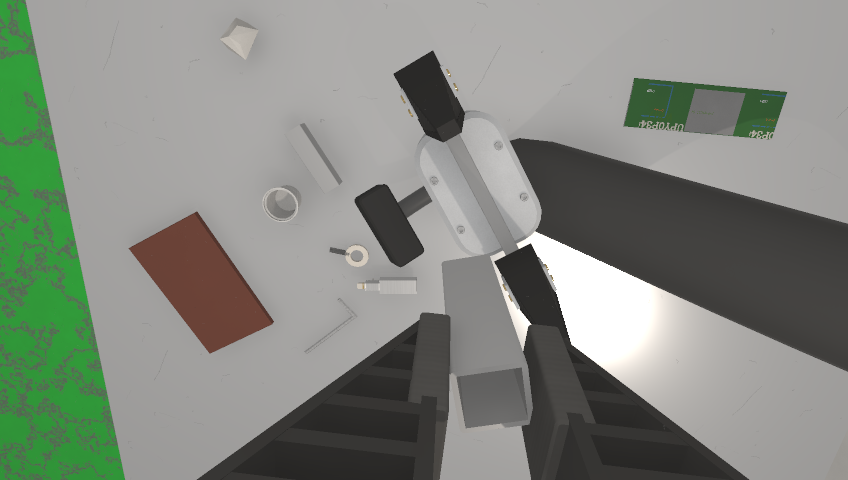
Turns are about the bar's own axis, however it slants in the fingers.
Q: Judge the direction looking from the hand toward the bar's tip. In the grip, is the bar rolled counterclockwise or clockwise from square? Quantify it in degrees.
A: counterclockwise, 15°
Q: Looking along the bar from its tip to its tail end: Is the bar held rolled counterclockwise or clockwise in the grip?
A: clockwise
